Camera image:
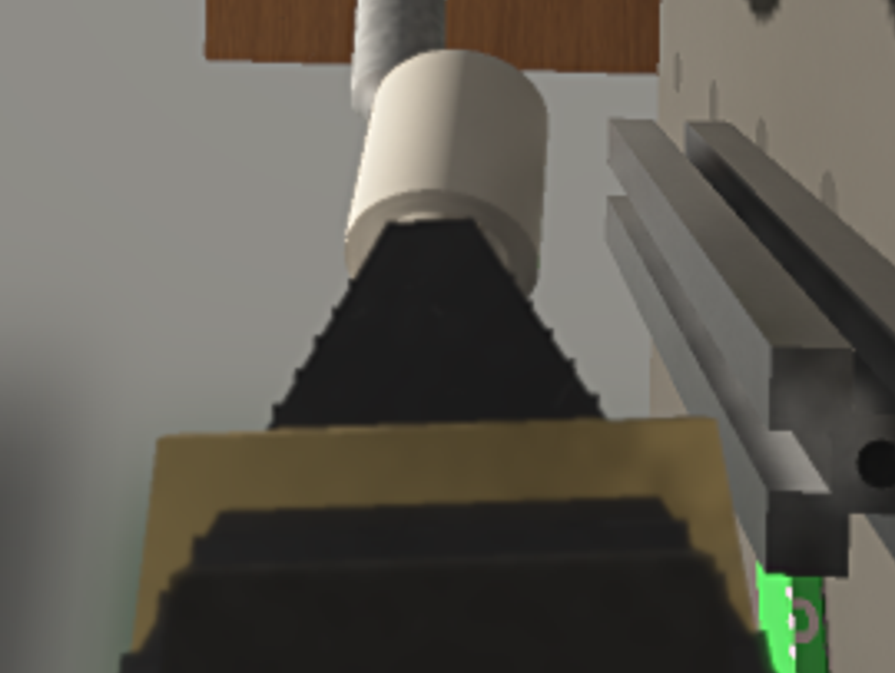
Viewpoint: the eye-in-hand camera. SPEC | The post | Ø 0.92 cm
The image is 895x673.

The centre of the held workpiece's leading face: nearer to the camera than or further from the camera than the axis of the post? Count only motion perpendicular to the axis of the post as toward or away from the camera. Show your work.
Leading end at (461, 116), post at (397, 114)
Gap along the axis ≈ 1.4 mm
Pushed straight on, it lands at (461, 104)
Its miss has a component of 11.6 px nearer to the camera
Scale that way ≈ 6.97 px/mm
Offset = 11.6 / 6.97 = 1.7 mm
So: Nearer
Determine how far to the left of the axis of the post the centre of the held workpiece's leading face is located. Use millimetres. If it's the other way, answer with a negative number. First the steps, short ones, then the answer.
Leading end at (461, 116), post at (397, 114)
Gap along the axis ≈ 1.4 mm
Pushed straight on, it lands at (461, 104)
Its miss has a component of 63.5 px to the right
Scale that way ≈ 10.44 px/mm
Offset = 63.5 / 10.44 = 6.1 mm
So: -6.1
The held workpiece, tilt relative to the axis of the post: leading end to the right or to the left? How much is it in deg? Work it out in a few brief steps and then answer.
Leading end at (461, 116)
10 mm back along its center line: (450, 192)
If it were straight, that would be at (461, 202)
The difference has a component of 10.9 px to the left
At about 11.2 px/mm, that's 10.9 / 11.2 = 1.0 mm
Its rear end leans asin(1.0 / 10) = 6° that way, so its leading end points to the right
So: Right, 6 deg
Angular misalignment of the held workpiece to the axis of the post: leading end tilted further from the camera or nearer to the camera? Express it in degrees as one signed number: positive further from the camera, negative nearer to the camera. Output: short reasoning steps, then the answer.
If it were straight, the held workpiece would be seen about 49° from end-on
It's seen about 42° from end-on
Its rear end leans 49 - 42 = 7° nearer to the camera, so its leading end points further from the camera
So: 7
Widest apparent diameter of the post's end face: 56 px
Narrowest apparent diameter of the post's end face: 37 px
